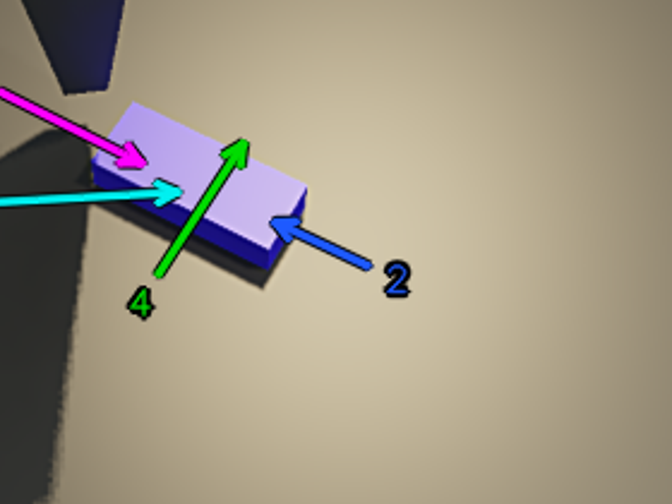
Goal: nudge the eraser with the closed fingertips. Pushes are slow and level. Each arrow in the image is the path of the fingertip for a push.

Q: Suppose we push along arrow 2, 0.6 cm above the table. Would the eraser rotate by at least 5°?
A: No.
